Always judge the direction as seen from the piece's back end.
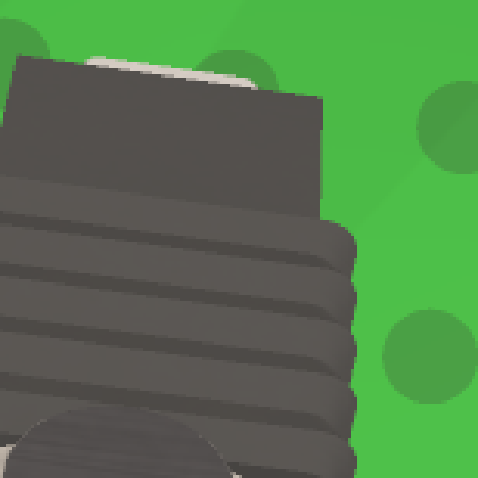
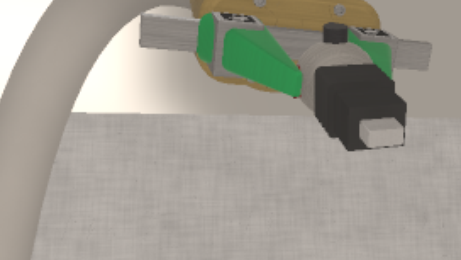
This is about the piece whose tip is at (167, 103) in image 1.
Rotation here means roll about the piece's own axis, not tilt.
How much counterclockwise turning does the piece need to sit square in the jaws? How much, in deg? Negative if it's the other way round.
8
